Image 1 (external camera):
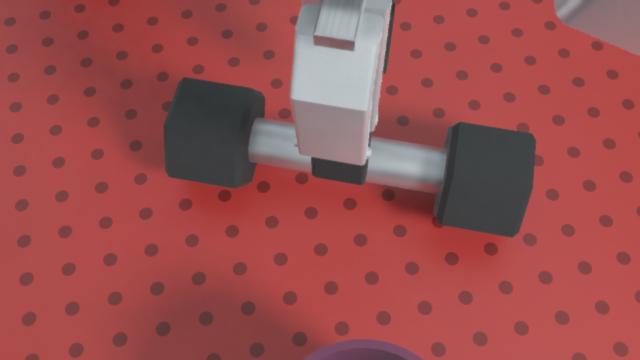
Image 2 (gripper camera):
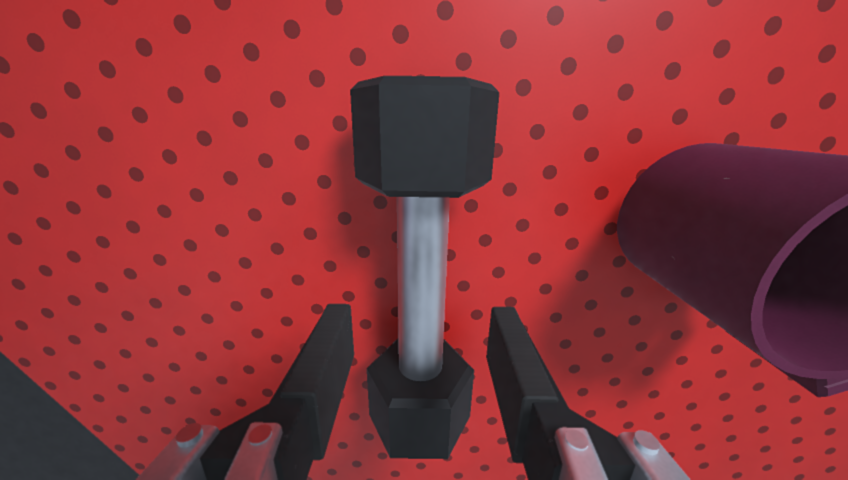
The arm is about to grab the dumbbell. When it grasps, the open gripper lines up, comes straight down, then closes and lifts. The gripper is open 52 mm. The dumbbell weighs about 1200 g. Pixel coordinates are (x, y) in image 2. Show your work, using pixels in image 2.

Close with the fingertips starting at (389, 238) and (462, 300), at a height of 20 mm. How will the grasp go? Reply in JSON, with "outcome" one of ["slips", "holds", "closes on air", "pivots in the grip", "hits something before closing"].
Way in: a finger hits the dumbbell at (402, 230).
Answer: {"outcome": "hits something before closing"}
